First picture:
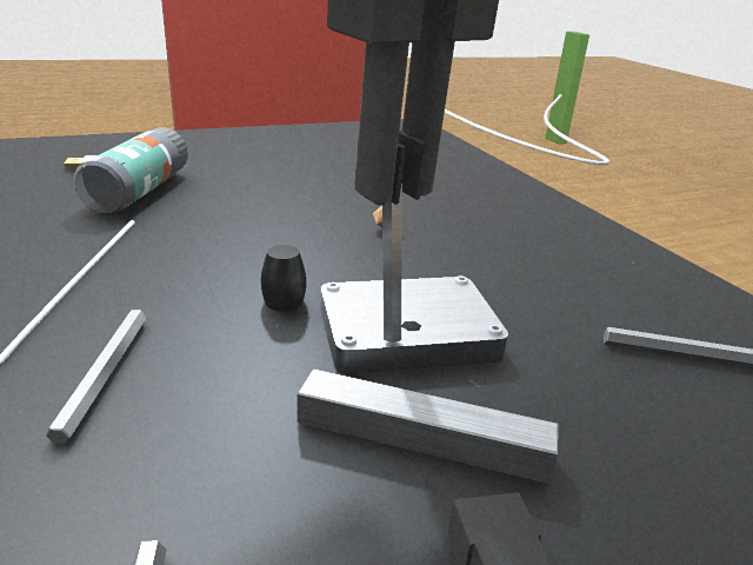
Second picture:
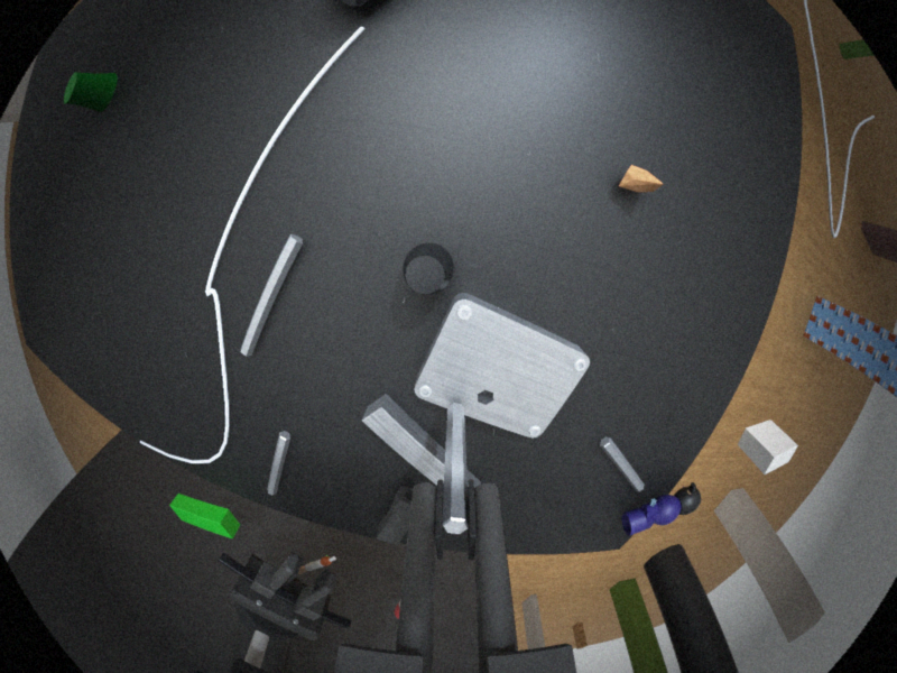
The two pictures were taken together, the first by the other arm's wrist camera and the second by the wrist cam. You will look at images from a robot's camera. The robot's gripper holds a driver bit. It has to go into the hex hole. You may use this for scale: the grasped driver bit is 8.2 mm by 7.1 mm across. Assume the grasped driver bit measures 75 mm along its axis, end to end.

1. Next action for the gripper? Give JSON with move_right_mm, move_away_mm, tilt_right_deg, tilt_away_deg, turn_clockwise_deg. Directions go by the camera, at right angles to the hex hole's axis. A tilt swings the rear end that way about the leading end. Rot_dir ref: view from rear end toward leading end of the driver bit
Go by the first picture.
{"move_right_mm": 7.2, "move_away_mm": 13.9, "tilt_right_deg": 5, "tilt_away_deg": -5, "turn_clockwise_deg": 14}
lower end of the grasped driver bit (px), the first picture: (392, 338)
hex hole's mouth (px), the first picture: (411, 326)
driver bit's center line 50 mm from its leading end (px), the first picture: (392, 219)
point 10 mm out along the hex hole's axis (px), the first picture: (413, 305)
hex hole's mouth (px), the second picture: (485, 397)
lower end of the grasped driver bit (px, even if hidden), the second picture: (455, 409)
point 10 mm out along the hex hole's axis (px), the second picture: (487, 409)
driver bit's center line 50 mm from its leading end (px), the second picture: (455, 474)
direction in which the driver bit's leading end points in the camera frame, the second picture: [0.00, -0.25, 0.97]
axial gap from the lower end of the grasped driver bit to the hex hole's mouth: 2.0 mm
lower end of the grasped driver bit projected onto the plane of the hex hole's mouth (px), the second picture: (455, 406)
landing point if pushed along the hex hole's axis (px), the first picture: (392, 342)
